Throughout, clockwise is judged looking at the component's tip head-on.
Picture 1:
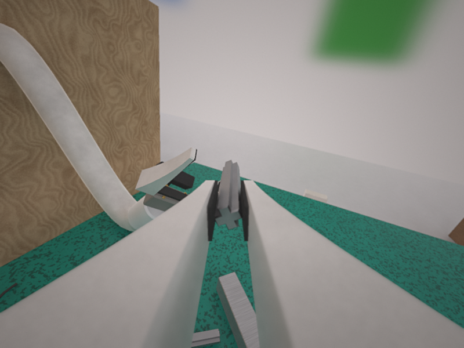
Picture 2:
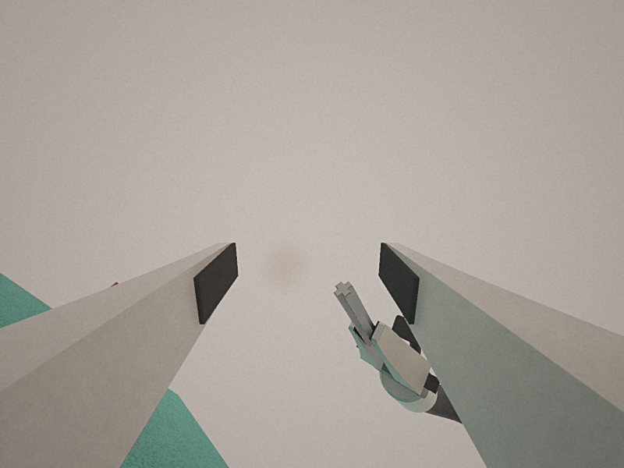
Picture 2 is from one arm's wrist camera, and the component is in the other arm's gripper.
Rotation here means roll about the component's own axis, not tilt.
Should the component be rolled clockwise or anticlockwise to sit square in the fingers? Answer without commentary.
anticlockwise
